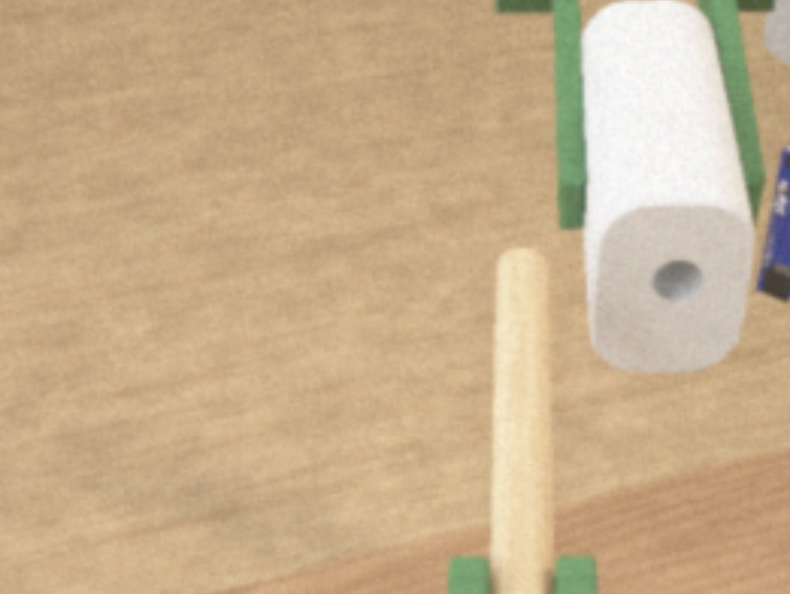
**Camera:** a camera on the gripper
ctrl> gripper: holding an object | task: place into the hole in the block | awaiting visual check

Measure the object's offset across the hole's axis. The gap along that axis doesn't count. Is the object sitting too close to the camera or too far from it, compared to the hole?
Too close
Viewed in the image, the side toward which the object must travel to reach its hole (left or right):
Right
